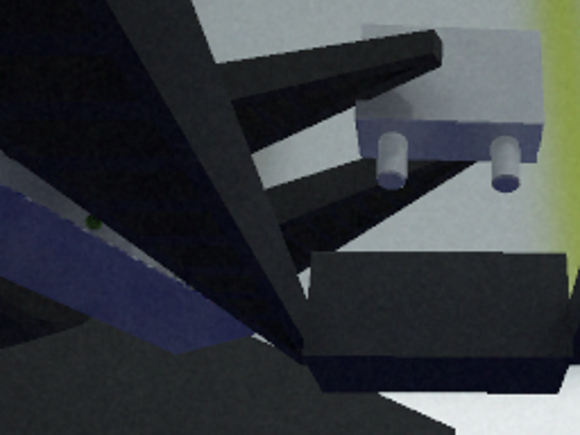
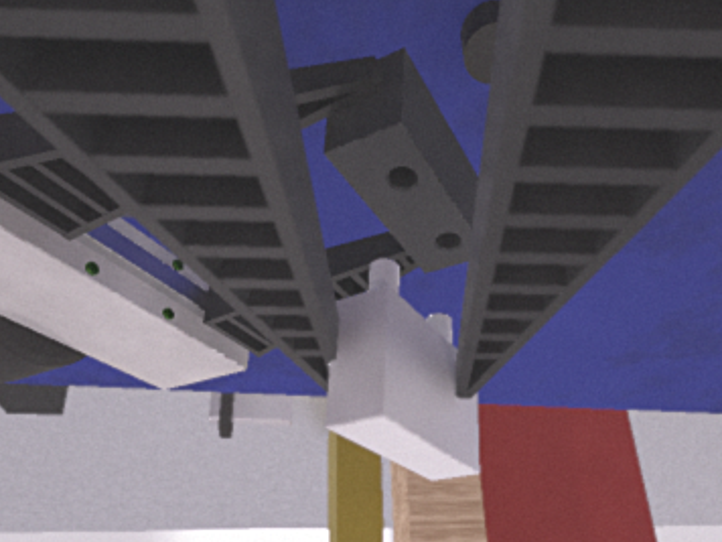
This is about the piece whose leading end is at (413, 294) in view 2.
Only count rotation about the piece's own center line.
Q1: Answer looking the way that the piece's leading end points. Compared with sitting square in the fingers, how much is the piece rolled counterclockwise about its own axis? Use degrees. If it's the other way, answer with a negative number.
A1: 29.9
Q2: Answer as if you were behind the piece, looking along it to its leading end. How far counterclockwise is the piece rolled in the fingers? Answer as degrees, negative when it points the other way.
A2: 29.9
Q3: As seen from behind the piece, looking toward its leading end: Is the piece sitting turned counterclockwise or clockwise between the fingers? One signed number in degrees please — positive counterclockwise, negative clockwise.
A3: 29.9
